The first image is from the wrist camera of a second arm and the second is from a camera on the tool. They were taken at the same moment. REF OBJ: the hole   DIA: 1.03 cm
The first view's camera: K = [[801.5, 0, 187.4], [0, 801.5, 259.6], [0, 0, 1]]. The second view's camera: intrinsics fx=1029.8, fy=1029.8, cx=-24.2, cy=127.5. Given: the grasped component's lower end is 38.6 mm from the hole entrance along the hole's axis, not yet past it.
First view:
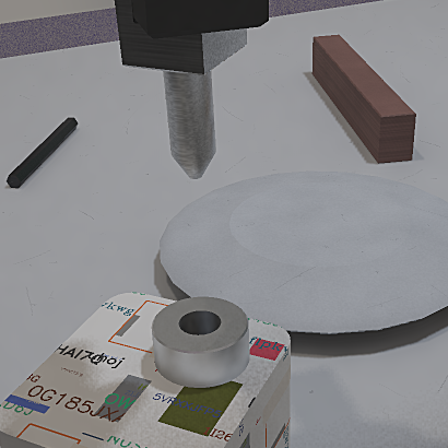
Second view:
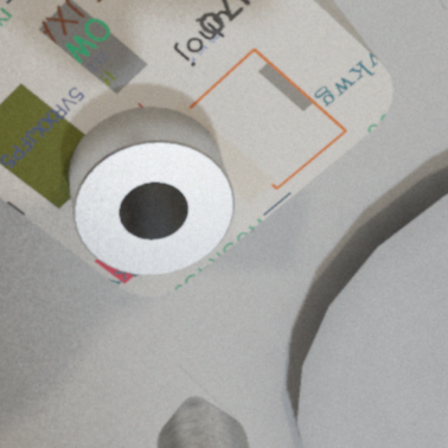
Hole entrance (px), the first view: [199, 322]
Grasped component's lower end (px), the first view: [195, 176]
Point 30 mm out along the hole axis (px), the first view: [192, 212]
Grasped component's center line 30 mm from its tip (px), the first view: [184, 40]
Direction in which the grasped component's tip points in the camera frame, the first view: [0.08, 0.84, 0.54]
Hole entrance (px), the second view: [153, 211]
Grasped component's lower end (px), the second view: [194, 405]
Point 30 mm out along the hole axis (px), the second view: [184, 347]
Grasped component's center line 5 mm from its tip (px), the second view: [200, 437]
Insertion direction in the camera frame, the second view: [0.03, -0.48, 0.88]
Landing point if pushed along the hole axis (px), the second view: [153, 218]
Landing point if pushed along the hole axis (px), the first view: [204, 321]

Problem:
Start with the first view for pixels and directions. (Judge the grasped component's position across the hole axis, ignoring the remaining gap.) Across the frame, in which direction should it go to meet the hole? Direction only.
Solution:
left

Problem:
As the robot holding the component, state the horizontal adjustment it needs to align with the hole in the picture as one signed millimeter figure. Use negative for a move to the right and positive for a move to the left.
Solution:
+1.1 mm

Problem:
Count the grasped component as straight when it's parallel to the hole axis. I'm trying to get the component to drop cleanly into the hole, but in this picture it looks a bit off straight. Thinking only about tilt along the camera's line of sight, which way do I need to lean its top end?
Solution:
Away from the camera

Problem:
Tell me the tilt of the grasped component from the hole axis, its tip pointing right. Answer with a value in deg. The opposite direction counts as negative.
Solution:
1

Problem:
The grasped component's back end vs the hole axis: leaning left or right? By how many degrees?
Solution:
Left, 1°
